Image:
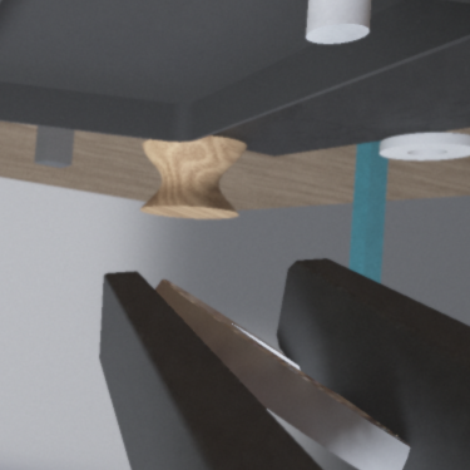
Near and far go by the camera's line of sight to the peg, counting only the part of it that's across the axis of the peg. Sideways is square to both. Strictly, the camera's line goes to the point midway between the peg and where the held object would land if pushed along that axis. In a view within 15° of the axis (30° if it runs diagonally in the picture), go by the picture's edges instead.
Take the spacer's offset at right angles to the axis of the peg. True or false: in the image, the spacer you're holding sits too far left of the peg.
True
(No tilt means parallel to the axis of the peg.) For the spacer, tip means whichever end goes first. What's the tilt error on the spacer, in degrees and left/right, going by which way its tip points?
30° right
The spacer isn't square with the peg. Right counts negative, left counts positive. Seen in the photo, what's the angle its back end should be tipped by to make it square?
-30°
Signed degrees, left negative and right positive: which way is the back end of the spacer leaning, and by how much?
-30°
